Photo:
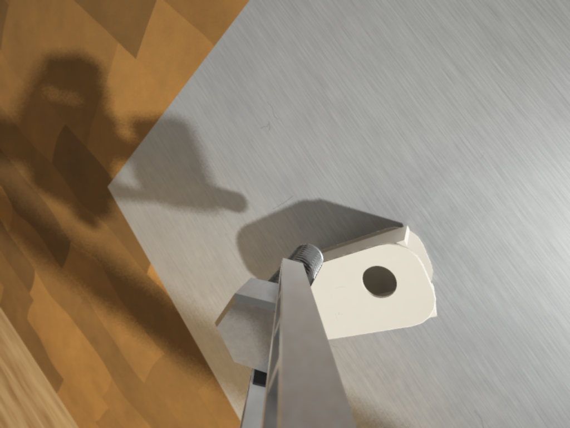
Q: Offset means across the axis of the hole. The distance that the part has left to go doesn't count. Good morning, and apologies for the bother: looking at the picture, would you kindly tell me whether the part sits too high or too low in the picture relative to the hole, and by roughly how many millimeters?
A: Too high, by 11.1 mm
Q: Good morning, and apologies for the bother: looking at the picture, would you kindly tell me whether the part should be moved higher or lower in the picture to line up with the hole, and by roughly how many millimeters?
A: Lower, by 11.1 mm
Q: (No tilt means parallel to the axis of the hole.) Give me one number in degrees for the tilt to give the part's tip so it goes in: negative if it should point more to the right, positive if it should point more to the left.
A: -6.3°
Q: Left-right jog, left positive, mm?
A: -34.1 mm
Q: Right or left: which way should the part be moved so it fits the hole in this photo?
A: right
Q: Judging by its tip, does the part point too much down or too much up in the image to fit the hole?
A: up
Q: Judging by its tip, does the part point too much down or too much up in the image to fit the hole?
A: up
